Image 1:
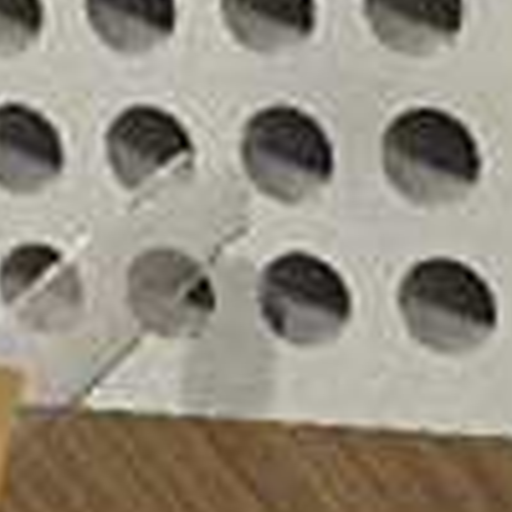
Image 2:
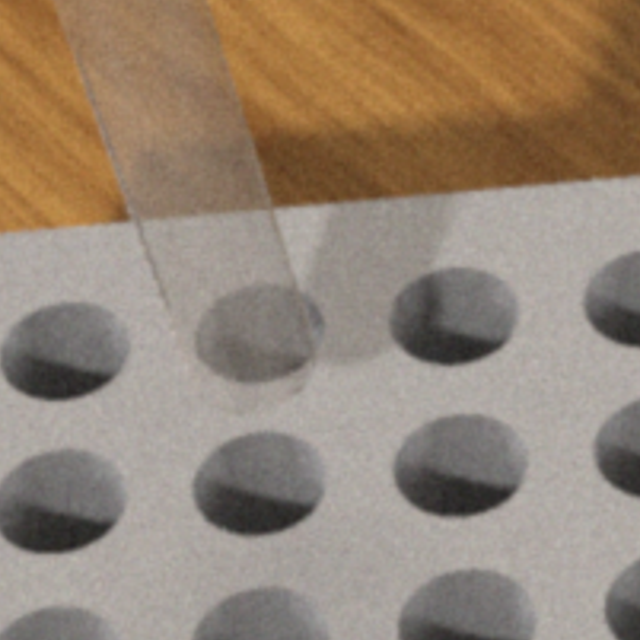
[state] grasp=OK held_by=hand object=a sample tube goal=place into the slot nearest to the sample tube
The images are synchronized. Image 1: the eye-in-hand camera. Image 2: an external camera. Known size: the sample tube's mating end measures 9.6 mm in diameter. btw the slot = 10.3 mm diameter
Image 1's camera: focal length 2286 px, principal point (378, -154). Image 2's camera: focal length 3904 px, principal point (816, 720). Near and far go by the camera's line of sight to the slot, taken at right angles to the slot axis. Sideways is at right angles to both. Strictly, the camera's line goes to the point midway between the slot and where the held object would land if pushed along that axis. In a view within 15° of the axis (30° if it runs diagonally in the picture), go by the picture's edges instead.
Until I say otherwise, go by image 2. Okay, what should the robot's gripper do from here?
Swing the sample tube's tail end 4 deg right, pivoting on its leading end. Move the sample tube 2 mm left and 1 mm farther from the camera. Then push it straight in.

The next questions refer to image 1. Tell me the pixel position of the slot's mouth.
(286, 155)

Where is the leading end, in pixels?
(208, 195)

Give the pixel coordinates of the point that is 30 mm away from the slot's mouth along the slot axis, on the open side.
(146, 269)

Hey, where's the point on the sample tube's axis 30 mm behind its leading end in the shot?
(71, 328)

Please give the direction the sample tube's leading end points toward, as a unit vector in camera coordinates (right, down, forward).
[0.30, -0.22, 0.93]

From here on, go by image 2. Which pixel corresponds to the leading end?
(255, 369)

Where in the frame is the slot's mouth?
(260, 483)

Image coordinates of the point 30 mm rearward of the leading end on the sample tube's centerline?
(155, 72)

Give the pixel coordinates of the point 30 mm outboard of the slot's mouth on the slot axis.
(194, 210)

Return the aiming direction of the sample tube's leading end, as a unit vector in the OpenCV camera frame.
[0.11, 0.59, 0.80]

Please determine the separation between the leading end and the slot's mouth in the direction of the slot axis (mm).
14 mm

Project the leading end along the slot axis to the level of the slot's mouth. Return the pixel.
(283, 490)

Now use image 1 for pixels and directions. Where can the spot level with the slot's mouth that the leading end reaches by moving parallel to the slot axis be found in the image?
(269, 146)
